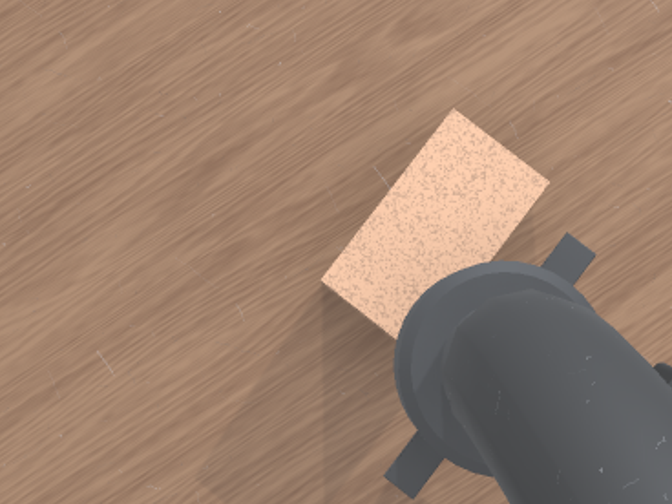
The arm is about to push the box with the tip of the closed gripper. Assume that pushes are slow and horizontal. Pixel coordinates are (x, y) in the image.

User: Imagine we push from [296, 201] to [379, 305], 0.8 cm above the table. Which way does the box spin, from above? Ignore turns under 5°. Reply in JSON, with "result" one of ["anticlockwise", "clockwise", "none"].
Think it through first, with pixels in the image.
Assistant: In the image, it goes mostly down.
The center of mass is at [431, 235]. Projected to the push's height, it's at [427, 238].
The push's line passes left of the center of mass.
Pushing down, left of the center of mass, turns it counterclockwise.
Answer: {"result": "anticlockwise"}
